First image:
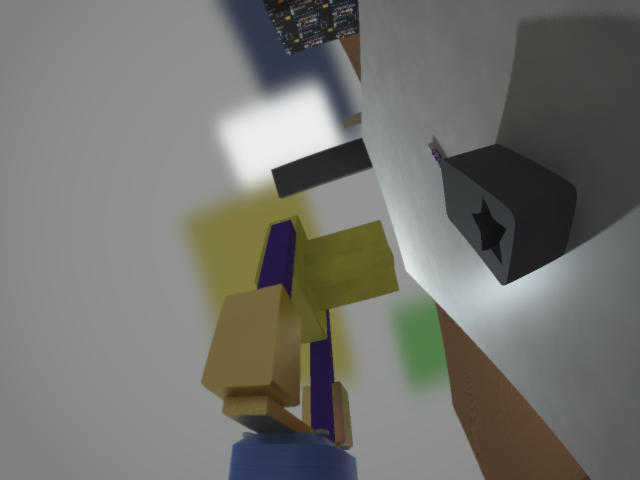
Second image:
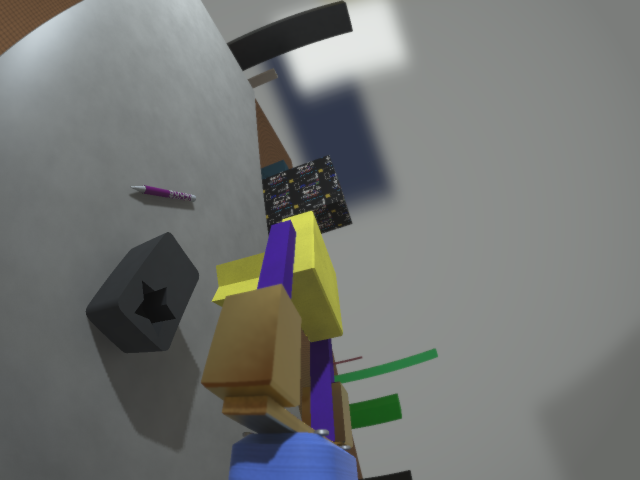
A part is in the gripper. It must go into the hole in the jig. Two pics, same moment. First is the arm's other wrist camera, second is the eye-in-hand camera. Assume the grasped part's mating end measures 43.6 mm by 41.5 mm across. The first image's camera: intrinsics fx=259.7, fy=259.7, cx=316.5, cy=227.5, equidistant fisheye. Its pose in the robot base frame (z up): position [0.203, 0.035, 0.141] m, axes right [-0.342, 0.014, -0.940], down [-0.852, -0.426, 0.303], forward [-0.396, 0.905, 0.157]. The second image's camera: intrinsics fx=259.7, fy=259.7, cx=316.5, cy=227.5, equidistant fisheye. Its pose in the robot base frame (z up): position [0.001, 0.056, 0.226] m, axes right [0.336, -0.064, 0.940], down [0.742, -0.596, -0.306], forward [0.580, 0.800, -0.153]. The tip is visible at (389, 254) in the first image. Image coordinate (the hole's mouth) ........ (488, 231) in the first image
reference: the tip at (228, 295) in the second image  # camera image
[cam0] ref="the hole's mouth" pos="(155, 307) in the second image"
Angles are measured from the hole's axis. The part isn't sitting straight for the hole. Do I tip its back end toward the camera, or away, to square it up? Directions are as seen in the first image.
Away
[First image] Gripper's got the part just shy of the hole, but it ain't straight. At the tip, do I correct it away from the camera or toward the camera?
Toward
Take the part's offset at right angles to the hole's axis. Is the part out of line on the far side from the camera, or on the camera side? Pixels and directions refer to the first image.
On the camera side, 3 mm.
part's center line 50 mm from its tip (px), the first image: (311, 275)
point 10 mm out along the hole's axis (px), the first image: (476, 235)
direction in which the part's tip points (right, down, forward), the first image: [0.95, -0.27, -0.14]
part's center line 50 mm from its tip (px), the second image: (295, 279)
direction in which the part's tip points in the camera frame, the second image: [-0.95, 0.27, 0.14]
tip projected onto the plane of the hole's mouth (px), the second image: (162, 310)
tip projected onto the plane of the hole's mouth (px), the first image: (487, 220)
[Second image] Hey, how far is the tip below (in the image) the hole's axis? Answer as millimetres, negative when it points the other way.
4
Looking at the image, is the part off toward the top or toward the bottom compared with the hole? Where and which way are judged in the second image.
It's off toward the bottom of the image.
